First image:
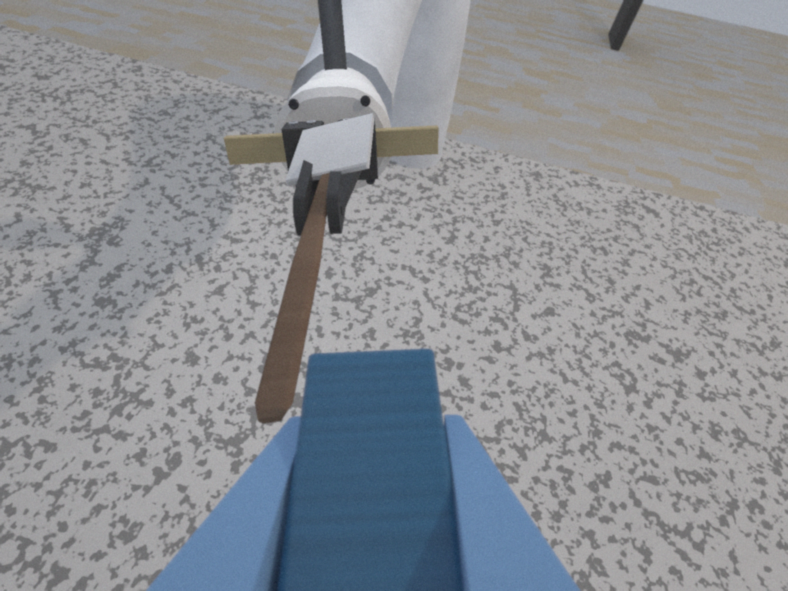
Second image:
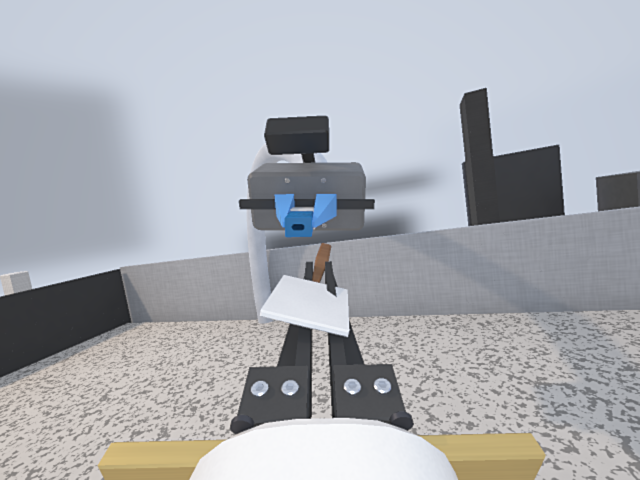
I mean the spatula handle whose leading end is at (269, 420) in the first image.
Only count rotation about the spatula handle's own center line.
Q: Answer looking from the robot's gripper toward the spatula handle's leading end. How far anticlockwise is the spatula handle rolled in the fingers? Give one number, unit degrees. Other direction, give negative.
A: -13
